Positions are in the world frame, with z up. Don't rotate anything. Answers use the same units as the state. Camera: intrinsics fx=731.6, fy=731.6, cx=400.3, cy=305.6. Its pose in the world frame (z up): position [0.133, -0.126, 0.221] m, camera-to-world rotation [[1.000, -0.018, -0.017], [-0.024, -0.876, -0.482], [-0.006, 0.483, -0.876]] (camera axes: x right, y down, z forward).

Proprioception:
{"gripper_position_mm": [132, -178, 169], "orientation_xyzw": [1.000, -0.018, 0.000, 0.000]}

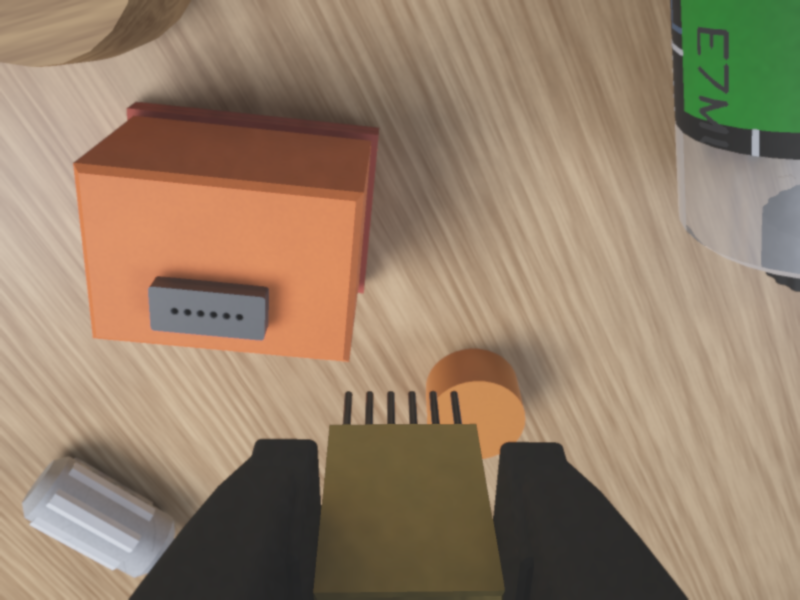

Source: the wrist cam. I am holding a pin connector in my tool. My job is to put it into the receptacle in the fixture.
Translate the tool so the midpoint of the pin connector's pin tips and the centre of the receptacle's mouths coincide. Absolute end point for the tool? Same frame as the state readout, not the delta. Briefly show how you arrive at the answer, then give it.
Now at [132, -178, 169]
Move by [-39, -18, -53]
x: 132 - 39 = 93
y: -178 - 18 = -196
z: 169 - 53 = 116
So: [93, -196, 116]
